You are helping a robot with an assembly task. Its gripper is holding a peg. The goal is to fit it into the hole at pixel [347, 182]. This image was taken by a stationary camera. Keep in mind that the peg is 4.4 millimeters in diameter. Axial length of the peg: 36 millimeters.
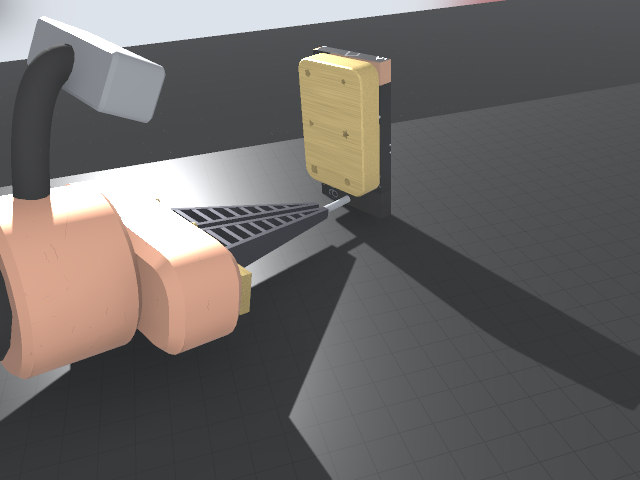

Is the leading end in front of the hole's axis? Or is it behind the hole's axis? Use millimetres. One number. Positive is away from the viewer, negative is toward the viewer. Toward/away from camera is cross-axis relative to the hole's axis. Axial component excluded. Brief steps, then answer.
Leading end at [347, 198], hole at [347, 182]
Gap along the axis ≈ 0.1 mm
Pushed straight in, it lands at [347, 198]
Its miss has a component of 6.5 px away from the viewer
Scale that way ≈ 1.01 px/mm
Offset = 6.5 / 1.01 = 6.4 mm
Final answer: 6.4
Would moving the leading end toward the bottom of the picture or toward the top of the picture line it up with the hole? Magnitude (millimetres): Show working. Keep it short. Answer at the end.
Leading end at [347, 198], hole at [347, 182]
Gap along the axis ≈ 0.1 mm
Pushed straight in, it lands at [347, 198]
Its miss has a component of 15.2 px toward the bottom of the picture
Scale that way ≈ 1.62 px/mm
Offset = 15.2 / 1.62 = 9.4 mm
Final answer: Up, 9.4 mm
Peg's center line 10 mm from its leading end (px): [336, 204]
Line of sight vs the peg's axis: 52°
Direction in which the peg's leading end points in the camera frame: [0.74, -0.39, 0.55]
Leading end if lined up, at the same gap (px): [347, 182]
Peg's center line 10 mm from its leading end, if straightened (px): [336, 204]
